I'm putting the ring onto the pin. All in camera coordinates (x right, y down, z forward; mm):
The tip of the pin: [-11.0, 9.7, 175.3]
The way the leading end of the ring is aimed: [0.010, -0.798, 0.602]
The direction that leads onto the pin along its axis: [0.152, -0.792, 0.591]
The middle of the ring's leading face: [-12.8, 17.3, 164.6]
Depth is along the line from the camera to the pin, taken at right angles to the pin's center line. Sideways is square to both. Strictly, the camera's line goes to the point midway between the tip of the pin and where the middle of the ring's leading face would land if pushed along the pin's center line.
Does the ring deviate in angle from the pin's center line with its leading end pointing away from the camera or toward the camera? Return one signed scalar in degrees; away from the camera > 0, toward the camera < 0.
2

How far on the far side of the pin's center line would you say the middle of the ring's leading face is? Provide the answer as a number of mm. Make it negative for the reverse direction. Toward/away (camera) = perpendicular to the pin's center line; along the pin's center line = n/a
-4.0

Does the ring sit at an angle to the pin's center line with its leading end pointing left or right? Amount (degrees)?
8° left
